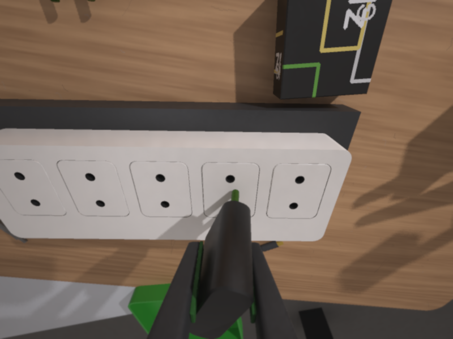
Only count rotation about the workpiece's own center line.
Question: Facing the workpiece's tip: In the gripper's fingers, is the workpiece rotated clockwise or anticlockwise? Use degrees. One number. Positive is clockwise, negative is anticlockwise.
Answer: -22
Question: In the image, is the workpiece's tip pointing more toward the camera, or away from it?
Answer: away
